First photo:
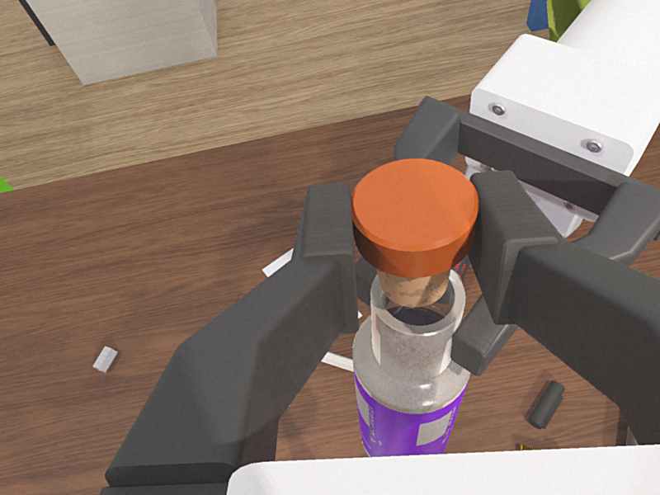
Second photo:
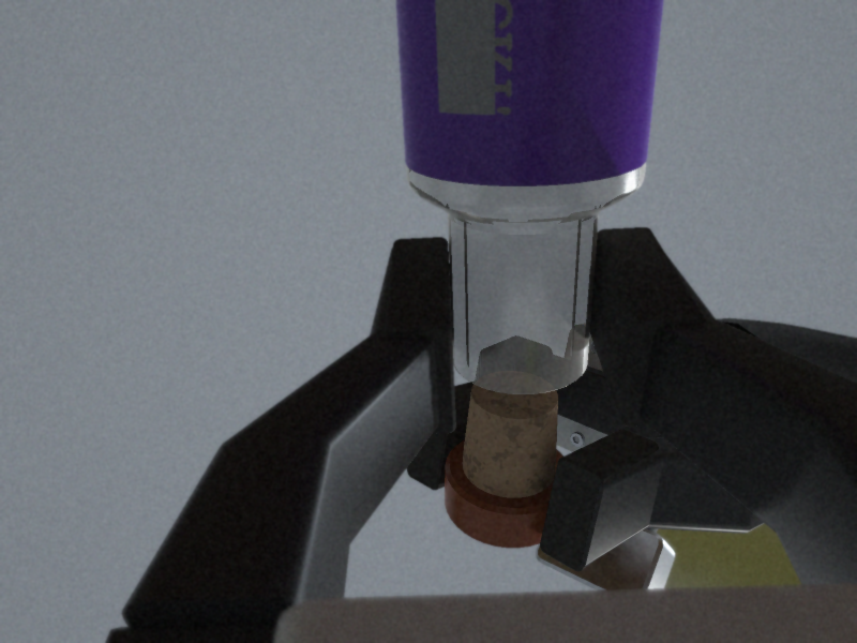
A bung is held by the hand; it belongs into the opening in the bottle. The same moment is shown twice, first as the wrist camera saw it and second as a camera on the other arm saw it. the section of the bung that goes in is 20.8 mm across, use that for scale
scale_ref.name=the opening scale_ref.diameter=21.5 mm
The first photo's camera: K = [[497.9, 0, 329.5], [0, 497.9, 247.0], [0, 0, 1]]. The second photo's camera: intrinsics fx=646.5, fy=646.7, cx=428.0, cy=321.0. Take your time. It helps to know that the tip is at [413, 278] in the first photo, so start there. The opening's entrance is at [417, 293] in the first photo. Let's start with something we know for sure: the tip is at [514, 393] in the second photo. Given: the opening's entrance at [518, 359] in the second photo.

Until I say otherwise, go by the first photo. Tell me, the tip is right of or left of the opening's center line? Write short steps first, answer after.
Tip at [413, 278], opening at [417, 293]
Gap along the axis ≈ 9.7 mm
Pushed straight in, it lands at [411, 297]
Its miss has a component of 5.3 px left
Scale that way ≈ 3.48 px/mm
Offset = 5.3 / 3.48 = 1.5 mm
Answer: Left
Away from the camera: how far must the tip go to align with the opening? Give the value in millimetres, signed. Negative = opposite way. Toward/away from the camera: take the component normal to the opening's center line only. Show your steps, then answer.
The first photo: tip at [413, 278], opening at [417, 293]
The second photo: tip at [514, 393], opening at [518, 359]
Let g be the gap along the axis, d the offset away from the first photo's camera, and s the offset to the right in the first photo
s ≈ -1.5 mm
In the first photo it looks 3.9 mm out along the axis: 0.54 g + 0.84 d + 0.01 s = 3.9
In the second photo it looks 7.4 mm out along the axis: 0.87 g + 0.46 d + 0.19 s = 7.4
Solving: g = 9.6 mm, d = -1.5 mm
Answer: 1.5
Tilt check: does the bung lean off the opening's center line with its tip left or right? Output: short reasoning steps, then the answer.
Tip at [413, 278]
30 mm back along its center line: [412, 203]
If it were straight, that would be at [419, 204]
The difference has a component of 7.2 px left
At about 4.43 px/mm, that's 7.2 / 4.43 = 1.6 mm
Its tail end leans asin(1.6 / 30) = 3° that way, so its tip points right
Answer: Right
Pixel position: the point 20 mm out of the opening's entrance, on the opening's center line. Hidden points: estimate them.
[421, 251]
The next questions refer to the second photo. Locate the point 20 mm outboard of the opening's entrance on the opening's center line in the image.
[517, 438]
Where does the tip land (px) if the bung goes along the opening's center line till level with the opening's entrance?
[515, 354]
